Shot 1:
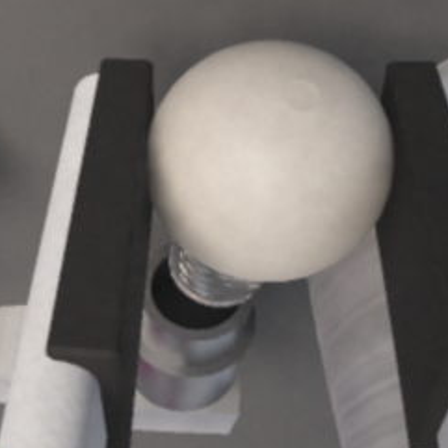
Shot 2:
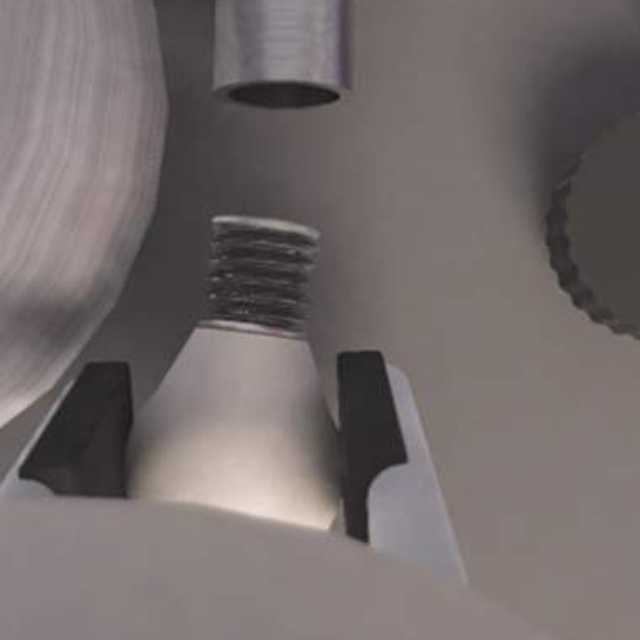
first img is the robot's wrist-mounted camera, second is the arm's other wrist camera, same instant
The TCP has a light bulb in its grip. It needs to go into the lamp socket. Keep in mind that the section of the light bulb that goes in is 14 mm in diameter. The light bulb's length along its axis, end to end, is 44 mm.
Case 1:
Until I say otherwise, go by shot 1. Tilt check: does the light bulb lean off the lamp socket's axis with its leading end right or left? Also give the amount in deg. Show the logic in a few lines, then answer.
Leading end at x=217, y=263
30 mm back along its center line: x=268, y=163
If it were straight, that would be at x=240, y=160
The difference has a component of 28.1 px right
At about 9.07 px/mm, that's 28.1 / 9.07 = 3.1 mm
Its rear end leans asin(3.1 / 30) = 6° that way, so its leading end points left
Answer: left, 6°
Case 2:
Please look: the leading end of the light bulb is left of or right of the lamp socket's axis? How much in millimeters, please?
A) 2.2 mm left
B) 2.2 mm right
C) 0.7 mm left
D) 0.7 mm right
B
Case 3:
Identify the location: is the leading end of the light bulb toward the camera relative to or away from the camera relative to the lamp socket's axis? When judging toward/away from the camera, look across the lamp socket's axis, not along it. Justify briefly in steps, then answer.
Shot 1: leading end at x=217, y=263, lamp socket at x=196, y=288
Shot 2: leading end at x=266, y=224, lamp socket at x=283, y=96
Let g be the gap along the axis, d the offset away from shot 1's camera, and s the offset to the right in shot 1
s ≈ 2.2 mm
In shot 1 it looks 4.0 mm out along the axis: 0.37 g + 0.93 d - 0.02 s = 4.0
In shot 2 it looks 15.9 mm out along the axis: 0.98 g + 0.21 d - 0.03 s = 15.9
Solving: g = 16.8 mm, d = -2.3 mm
Answer: toward
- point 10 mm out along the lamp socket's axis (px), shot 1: x=201, y=264
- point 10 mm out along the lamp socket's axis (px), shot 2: x=282, y=173
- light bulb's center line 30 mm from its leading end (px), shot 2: x=235, y=464
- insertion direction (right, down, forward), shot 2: [0.02, -1.00, 0.07]
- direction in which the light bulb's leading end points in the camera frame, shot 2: [0.13, -0.99, 0.07]
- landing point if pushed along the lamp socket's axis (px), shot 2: x=269, y=91
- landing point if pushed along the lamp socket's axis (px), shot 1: x=207, y=303
